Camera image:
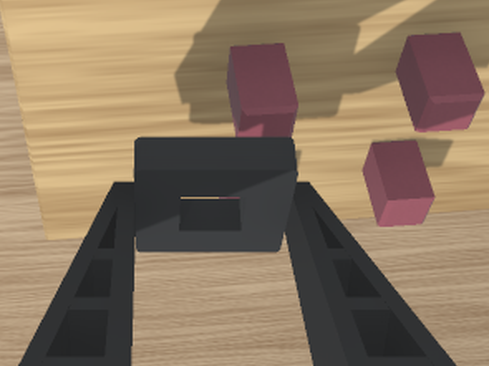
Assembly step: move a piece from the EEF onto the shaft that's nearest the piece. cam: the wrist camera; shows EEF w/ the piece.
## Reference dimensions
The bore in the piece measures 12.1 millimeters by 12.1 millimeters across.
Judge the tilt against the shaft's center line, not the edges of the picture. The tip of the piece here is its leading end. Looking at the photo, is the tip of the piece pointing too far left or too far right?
It's pointing too far right.

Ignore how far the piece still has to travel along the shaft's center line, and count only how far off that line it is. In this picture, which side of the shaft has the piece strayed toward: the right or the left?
It has strayed toward the left.
